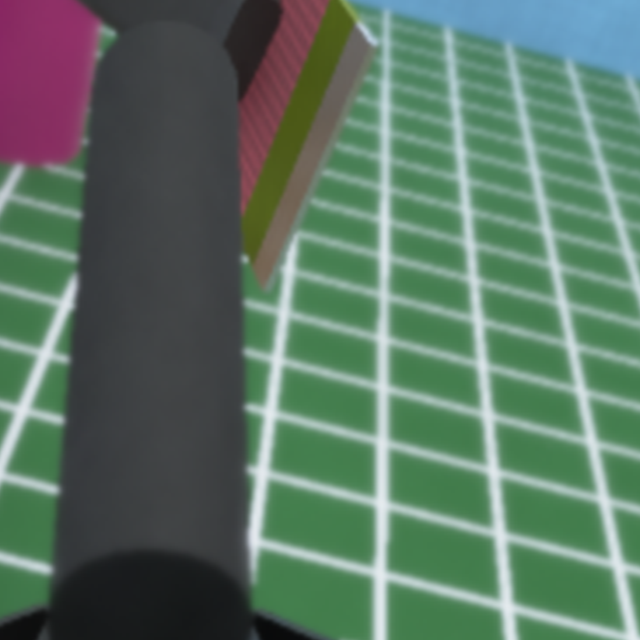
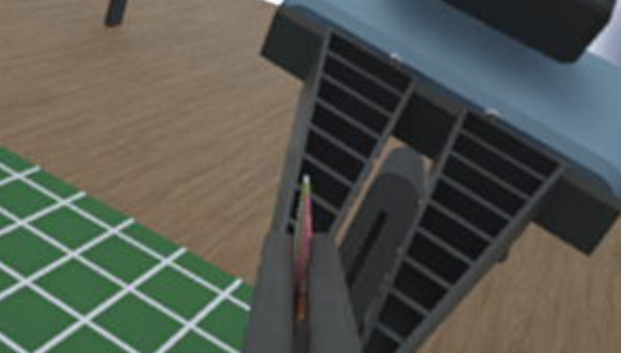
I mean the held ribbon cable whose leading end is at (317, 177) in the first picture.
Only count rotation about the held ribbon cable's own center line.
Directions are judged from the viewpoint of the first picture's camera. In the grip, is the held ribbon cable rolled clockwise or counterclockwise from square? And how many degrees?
counterclockwise, 8.5 degrees
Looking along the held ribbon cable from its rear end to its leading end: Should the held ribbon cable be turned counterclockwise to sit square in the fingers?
yes
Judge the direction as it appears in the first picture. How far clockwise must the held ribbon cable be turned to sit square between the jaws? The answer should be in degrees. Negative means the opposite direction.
+8.5
